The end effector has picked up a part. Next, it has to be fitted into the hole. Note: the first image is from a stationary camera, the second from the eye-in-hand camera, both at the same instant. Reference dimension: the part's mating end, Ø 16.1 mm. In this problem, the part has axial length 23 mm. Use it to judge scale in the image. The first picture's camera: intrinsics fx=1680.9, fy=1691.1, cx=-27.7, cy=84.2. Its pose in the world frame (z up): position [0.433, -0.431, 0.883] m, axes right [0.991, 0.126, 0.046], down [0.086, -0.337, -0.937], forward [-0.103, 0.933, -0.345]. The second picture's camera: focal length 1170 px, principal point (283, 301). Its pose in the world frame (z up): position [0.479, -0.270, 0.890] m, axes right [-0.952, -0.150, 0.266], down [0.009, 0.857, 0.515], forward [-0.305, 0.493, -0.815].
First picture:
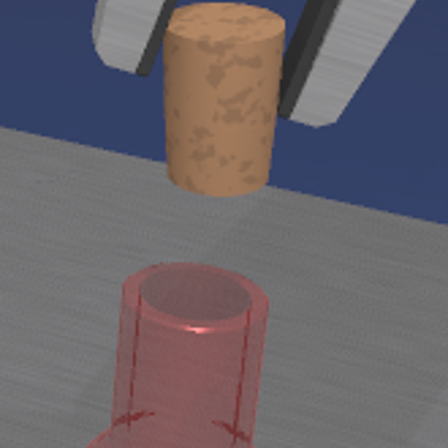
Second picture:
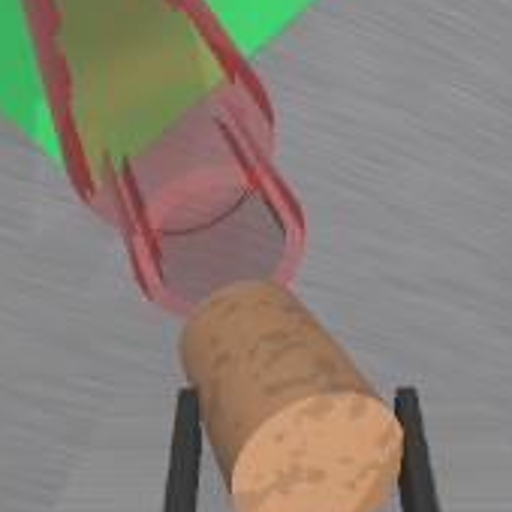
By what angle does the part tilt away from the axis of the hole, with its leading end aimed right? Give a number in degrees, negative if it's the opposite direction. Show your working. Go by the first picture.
Leading end at (217, 174)
20 mm back along its center line: (223, 44)
If it were straight, that would be at (231, 43)
The difference has a component of 8.0 px left
At about 7.17 px/mm, that's 8.0 / 7.17 = 1.1 mm
Its back end leans asin(1.1 / 20) = 3° that way, so its leading end points right
Final answer: 3
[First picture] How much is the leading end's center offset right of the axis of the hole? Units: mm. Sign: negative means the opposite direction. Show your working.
Leading end at (217, 174), hole at (195, 294)
Gap along the axis ≈ 18.9 mm
Pushed straight in, it lands at (205, 291)
Its miss has a component of 9.7 px right
Scale that way ≈ 6.79 px/mm
Offset = 9.7 / 6.79 = 1.4 mm
Final answer: 1.4
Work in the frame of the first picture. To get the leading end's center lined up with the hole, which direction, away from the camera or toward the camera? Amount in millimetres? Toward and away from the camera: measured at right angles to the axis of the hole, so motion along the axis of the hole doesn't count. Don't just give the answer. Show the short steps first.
The first picture: leading end at (217, 174), hole at (195, 294)
The second picture: leading end at (244, 339), hole at (220, 247)
Let g be the gap along the axis, d the offset away from the first picture's camera, and s the offset to the right in the first picture
s ≈ 1.4 mm
In the first picture it looks 17.4 mm out along the axis: 0.89 g + 0.45 d = 17.4
In the second picture it looks -1.8 mm across the axis (right is positive): -0.52 d - 0.85 s = -1.8
Solving: g = 19.0 mm, d = 1.2 mm
Final answer: toward, 1.2 mm
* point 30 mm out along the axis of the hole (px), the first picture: (214, 104)
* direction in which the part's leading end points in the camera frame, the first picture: [0.01, 0.93, 0.37]
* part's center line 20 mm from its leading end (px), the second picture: (307, 448)
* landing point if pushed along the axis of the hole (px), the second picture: (207, 254)
